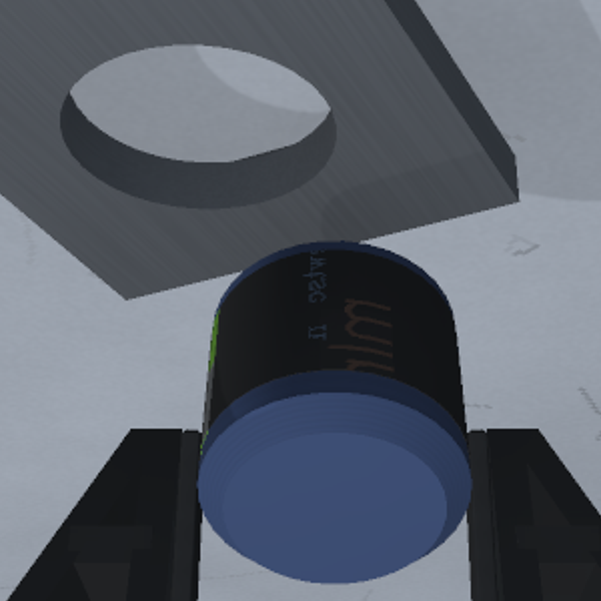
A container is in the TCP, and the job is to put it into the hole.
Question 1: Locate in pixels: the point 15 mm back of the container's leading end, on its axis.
(334, 448)
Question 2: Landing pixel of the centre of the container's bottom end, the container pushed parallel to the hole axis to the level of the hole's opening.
(334, 253)
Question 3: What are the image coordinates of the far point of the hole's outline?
(201, 208)
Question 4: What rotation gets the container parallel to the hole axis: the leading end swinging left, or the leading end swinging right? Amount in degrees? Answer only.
1° left
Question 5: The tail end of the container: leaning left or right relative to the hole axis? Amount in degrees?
1° left
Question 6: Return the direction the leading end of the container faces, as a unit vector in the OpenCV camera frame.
[0.00, -0.57, 0.82]
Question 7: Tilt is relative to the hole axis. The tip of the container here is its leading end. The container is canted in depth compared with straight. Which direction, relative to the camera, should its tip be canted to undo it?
Toward the camera
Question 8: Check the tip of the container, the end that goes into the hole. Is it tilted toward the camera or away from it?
Away from it
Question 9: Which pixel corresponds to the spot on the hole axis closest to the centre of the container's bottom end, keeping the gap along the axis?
(194, 204)
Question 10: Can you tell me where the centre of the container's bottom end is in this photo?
(334, 319)
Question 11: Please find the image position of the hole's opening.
(199, 133)
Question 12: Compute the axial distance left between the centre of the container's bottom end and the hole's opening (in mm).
6.7
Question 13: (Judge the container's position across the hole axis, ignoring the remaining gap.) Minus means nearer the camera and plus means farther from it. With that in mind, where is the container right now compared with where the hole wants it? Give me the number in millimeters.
+17.6 mm
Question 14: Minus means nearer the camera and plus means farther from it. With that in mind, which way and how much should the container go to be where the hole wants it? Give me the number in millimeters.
-17.6 mm
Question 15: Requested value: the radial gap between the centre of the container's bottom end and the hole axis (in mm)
21.1
